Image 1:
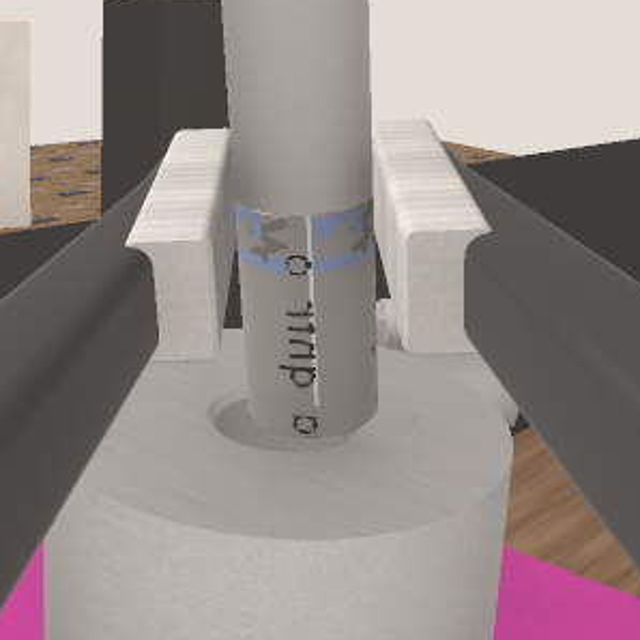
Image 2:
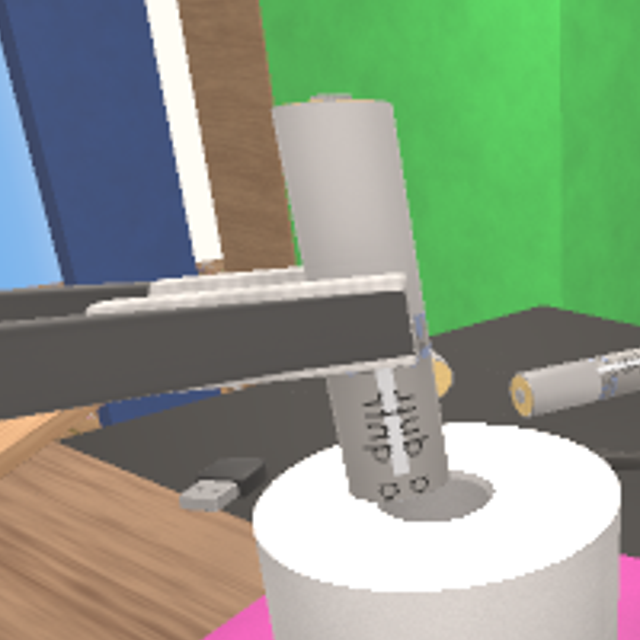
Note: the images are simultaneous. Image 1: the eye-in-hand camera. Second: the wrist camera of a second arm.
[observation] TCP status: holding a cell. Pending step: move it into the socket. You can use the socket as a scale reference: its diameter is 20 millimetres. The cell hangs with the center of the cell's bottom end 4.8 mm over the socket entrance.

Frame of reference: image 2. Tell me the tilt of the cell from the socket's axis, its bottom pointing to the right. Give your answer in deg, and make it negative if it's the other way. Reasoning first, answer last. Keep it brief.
Bottom at [400, 483]
50 mm back along its center line: [350, 203]
If it were straight, that would be at [372, 204]
The difference has a component of 23.6 px to the left
At about 6.47 px/mm, that's 23.6 / 6.47 = 3.6 mm
Its top leans asin(3.6 / 50) = 4° that way, so its bottom points to the right
So: 4
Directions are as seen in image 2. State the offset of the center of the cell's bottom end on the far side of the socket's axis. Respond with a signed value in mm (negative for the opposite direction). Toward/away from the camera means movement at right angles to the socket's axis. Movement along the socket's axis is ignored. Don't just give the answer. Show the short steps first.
Image 2: bottom at [400, 483], socket at [436, 494]
Image 1: bottom at [312, 405], socket at [283, 416]
Let g be the gap along the axis, d the offset away from image 2's camera, and s the offset to the right in image 2
s ≈ -6.3 mm
In image 2 it looks 2.6 mm out along the axis: 0.89 g + 0.45 d + 0.01 s = 2.6
In image 1 it looks 4.1 mm across the axis (right is positive): -1.0 d - 0.07 s = 4.1
Solving: g = 4.8 mm, d = -3.7 mm
So: -3.7
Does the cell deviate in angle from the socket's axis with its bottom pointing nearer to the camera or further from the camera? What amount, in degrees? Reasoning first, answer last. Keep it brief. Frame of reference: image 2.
If it were straight, the cell would be seen about 64° from end-on
It's seen about 70° from end-on
Its top leans 70 - 64 = 6° further from the camera, so its bottom points nearer to the camera
So: nearer, 6 degrees
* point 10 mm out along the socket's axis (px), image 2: [432, 447]
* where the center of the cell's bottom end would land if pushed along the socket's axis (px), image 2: [403, 506]
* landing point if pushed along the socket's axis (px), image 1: [311, 436]
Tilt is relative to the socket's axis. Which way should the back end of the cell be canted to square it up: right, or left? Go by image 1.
It should be canted right.
